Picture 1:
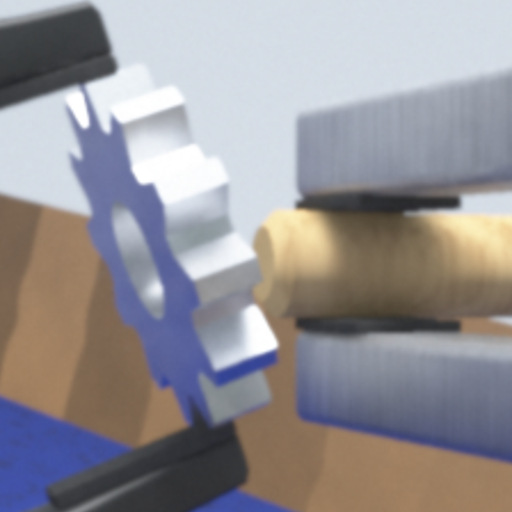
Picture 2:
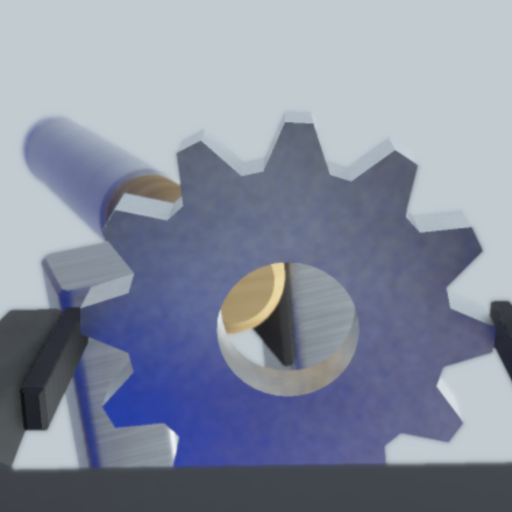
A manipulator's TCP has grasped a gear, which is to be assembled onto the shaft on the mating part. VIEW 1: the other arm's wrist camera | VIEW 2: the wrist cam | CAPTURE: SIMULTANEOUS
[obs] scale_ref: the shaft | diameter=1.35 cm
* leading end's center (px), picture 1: (194, 239)
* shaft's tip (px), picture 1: (262, 263)
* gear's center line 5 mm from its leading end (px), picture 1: (156, 253)
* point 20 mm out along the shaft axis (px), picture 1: (103, 261)
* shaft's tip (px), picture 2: (237, 284)
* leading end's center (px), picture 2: (287, 308)
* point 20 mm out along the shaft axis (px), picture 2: (299, 330)
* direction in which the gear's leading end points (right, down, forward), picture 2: [0.00, -0.34, 0.94]
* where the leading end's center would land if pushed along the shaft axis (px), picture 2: (260, 288)
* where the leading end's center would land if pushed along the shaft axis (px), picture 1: (265, 240)
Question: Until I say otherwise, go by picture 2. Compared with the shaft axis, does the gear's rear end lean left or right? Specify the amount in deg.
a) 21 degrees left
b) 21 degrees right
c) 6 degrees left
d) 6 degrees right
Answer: a
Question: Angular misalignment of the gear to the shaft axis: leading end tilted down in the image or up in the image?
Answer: up
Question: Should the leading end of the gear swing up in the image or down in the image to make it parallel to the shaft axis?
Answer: down
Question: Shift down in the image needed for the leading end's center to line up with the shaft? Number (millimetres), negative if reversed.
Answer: -0.8
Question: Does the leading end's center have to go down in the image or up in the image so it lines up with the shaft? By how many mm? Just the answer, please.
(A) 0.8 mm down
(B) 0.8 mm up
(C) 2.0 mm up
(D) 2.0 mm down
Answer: B
